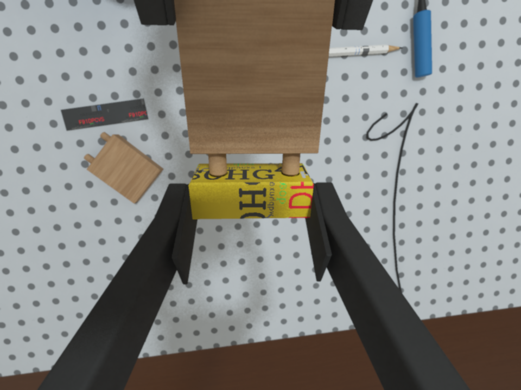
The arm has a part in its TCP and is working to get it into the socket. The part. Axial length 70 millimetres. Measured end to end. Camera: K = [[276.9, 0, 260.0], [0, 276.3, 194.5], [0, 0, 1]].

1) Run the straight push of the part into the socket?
Yes. It's lined up and straight, so guide it straight in.
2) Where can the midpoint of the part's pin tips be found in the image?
(254, 173)
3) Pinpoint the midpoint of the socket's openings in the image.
(254, 173)
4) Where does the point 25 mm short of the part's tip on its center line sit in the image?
(254, 111)
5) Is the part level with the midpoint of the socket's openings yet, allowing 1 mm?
Yes
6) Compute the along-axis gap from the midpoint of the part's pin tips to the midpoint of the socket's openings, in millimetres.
0.2
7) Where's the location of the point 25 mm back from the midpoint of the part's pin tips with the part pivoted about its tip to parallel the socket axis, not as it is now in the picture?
(254, 111)
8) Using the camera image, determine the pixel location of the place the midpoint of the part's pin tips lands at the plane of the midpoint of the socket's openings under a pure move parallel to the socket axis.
(254, 173)
